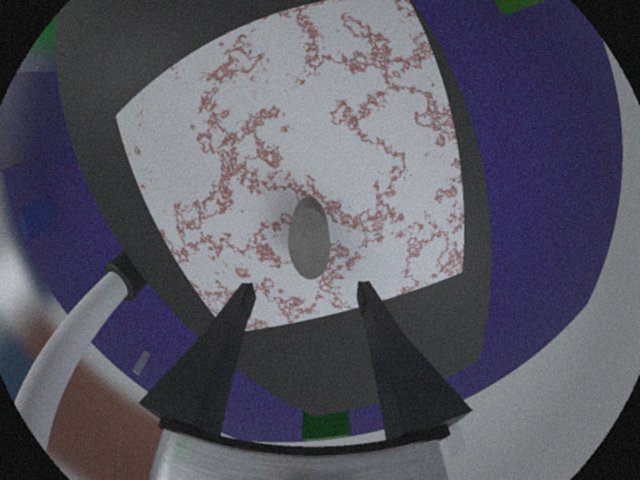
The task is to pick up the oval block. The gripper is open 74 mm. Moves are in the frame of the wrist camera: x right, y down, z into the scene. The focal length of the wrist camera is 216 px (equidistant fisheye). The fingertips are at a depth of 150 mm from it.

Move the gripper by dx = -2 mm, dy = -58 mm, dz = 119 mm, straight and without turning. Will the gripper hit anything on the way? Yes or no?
Yes

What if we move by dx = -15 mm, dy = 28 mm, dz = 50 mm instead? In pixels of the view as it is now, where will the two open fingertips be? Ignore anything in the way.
(256, 306) and (331, 306)

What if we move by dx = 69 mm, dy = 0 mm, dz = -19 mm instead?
(354, 298) and (453, 288)

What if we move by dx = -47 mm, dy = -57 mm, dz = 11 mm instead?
(205, 215) and (292, 211)

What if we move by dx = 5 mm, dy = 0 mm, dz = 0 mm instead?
(261, 290) and (363, 288)

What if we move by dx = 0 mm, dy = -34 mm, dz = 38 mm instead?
(266, 242) and (350, 240)

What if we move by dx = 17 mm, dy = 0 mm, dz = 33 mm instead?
(284, 282) and (369, 280)

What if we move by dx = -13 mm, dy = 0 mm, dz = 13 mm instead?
(243, 285) and (337, 285)

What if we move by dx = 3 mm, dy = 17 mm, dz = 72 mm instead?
(278, 290) and (348, 289)
